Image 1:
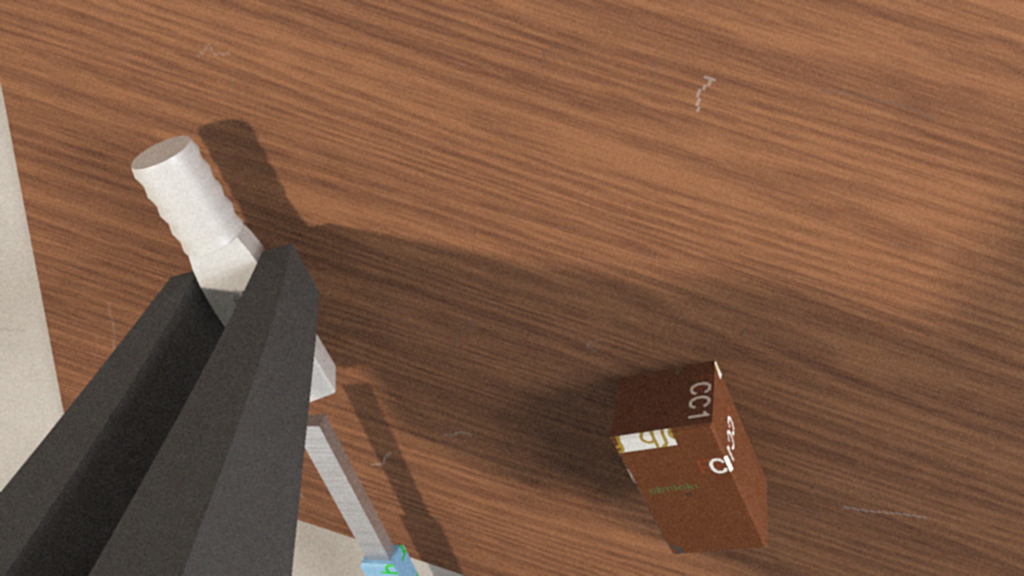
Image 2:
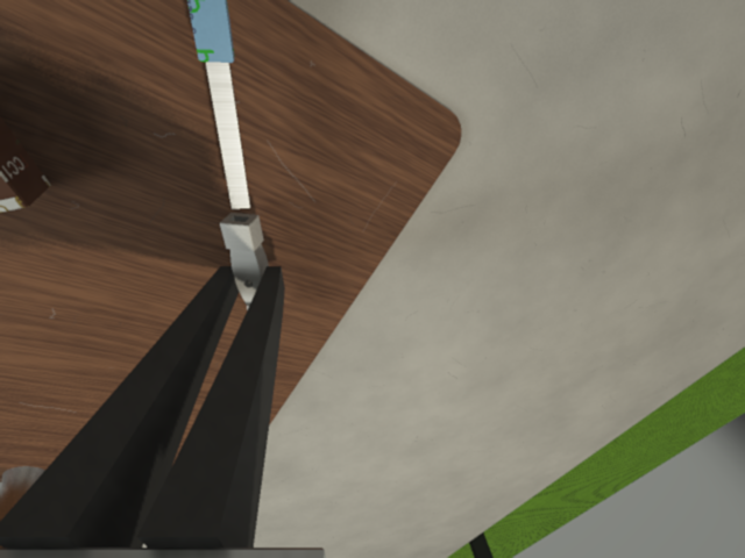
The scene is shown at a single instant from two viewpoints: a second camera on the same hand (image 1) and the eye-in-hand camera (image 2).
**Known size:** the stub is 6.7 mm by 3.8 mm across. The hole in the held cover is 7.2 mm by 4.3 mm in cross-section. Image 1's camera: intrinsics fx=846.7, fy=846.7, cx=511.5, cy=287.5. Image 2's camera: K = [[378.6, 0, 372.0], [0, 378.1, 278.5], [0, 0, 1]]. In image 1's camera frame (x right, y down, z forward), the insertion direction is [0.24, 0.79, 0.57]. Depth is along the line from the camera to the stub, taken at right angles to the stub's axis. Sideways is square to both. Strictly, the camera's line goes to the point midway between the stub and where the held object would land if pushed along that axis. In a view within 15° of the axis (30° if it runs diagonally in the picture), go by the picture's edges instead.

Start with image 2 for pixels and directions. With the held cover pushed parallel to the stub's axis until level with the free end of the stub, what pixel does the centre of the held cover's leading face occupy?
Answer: (236, 202)

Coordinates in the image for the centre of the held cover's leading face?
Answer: (239, 218)

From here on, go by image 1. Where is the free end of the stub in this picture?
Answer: (309, 420)

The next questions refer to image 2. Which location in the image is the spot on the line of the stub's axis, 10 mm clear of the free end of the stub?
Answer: (244, 228)

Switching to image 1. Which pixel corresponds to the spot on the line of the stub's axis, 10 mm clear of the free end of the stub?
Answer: (292, 388)

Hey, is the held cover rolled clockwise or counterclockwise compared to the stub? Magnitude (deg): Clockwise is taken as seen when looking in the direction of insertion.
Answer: Counterclockwise, 23 deg

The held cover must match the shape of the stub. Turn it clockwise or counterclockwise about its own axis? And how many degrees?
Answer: Clockwise, 23 deg

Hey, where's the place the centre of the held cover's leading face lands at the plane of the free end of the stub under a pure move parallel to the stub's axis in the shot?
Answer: (321, 411)

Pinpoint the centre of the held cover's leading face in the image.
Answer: (309, 388)

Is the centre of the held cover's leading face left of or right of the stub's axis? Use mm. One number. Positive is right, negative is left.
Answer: 3

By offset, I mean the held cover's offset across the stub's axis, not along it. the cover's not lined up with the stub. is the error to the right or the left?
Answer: to the right

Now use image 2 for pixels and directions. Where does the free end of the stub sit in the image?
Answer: (241, 206)

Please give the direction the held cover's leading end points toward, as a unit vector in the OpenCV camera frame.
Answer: [0.00, -0.80, -0.60]

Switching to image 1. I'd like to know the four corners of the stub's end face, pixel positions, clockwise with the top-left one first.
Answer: (300, 414), (325, 414), (319, 426), (293, 426)

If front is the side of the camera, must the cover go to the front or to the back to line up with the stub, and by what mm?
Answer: To the front, 1 mm.

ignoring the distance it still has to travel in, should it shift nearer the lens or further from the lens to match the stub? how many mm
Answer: nearer the lens, 1 mm

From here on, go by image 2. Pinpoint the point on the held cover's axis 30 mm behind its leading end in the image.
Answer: (253, 277)

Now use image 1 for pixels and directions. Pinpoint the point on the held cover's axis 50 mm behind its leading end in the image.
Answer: (195, 207)

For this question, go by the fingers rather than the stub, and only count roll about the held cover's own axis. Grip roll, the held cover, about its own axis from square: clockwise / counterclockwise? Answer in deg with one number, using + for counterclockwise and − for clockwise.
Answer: 11

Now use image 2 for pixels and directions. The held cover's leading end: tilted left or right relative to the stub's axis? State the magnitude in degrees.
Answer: Left, 3 deg

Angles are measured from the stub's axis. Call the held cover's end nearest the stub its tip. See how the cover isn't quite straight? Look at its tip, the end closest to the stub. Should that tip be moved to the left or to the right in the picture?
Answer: Right
